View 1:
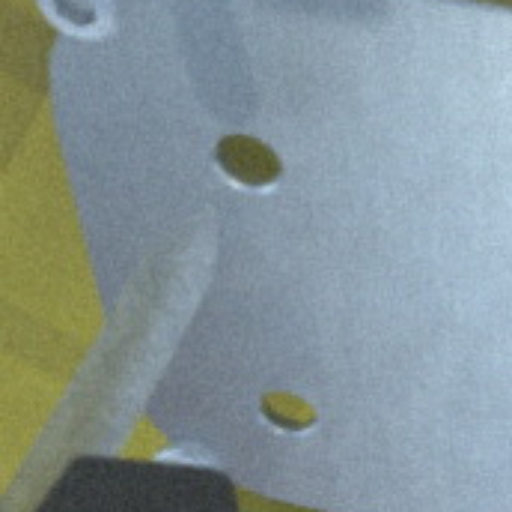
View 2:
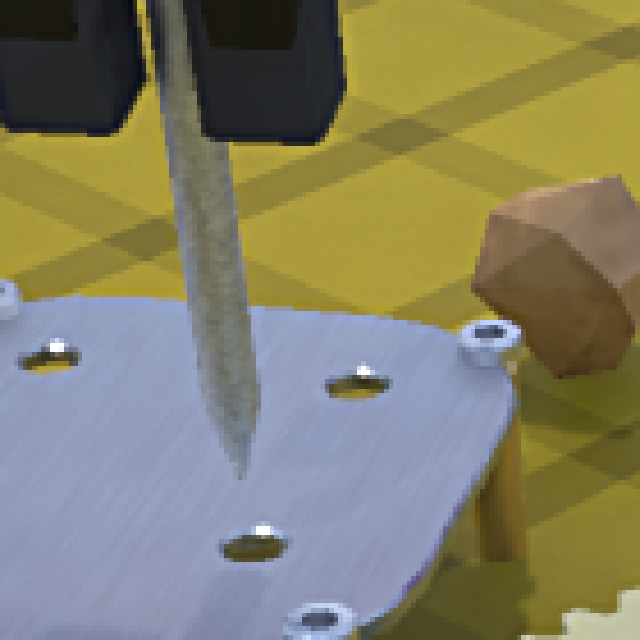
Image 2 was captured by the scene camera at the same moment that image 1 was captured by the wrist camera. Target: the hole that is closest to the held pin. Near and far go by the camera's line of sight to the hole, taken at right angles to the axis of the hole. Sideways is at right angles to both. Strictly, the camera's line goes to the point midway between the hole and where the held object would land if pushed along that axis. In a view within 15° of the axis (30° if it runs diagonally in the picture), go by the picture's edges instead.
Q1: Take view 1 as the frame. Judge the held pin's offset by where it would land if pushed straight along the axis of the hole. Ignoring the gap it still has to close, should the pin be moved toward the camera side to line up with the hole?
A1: No
